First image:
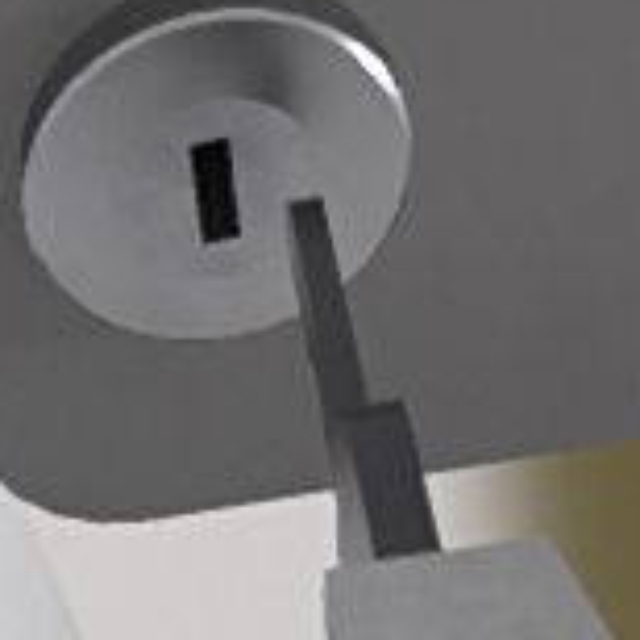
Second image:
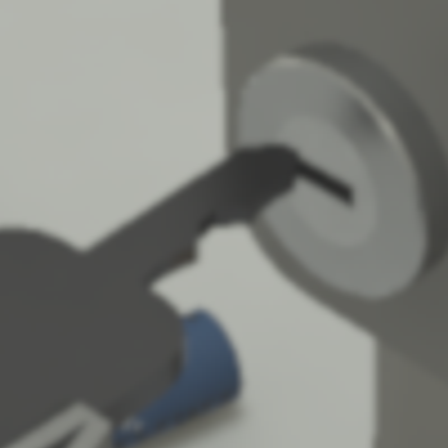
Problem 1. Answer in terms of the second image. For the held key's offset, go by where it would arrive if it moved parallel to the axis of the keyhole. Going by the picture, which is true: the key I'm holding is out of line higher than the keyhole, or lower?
higher
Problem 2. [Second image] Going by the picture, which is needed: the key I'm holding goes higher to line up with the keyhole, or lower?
lower
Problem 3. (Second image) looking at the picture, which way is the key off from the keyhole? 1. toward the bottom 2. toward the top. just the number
2
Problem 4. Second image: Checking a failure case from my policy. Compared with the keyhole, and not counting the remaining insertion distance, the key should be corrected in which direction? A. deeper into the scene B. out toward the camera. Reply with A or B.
A
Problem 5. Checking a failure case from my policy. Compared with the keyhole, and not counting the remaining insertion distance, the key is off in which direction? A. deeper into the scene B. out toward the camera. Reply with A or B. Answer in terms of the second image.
B
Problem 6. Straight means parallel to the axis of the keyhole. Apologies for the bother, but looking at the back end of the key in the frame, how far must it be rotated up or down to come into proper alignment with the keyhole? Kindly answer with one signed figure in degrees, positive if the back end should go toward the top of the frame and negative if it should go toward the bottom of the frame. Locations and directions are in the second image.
+4°
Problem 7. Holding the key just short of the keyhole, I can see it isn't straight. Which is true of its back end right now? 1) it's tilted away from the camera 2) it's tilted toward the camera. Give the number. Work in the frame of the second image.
2
